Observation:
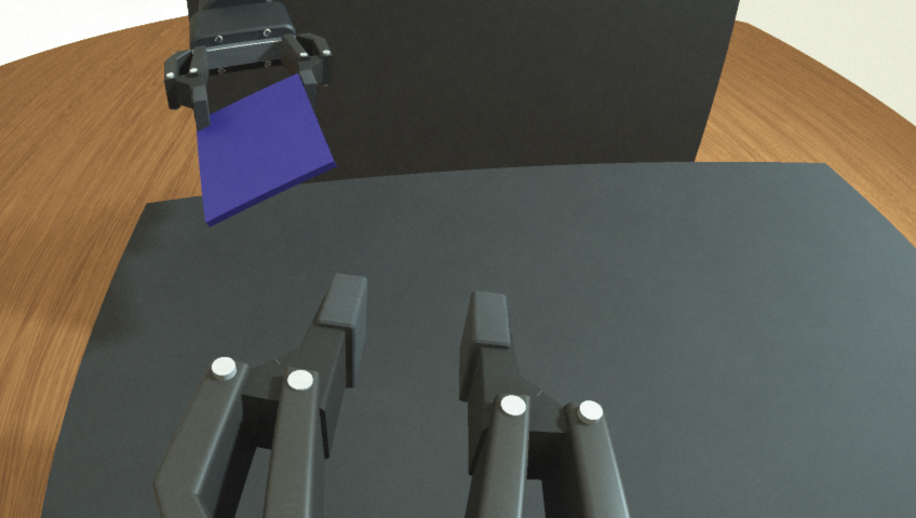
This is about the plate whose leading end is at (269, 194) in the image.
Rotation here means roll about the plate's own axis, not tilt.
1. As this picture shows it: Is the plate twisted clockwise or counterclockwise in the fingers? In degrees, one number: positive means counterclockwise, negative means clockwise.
19
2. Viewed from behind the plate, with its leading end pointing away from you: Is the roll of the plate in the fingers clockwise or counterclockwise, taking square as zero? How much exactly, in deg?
19° clockwise
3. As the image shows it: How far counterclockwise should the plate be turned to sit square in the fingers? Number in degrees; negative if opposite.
-19
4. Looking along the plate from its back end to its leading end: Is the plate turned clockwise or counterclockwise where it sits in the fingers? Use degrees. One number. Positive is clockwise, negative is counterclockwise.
19
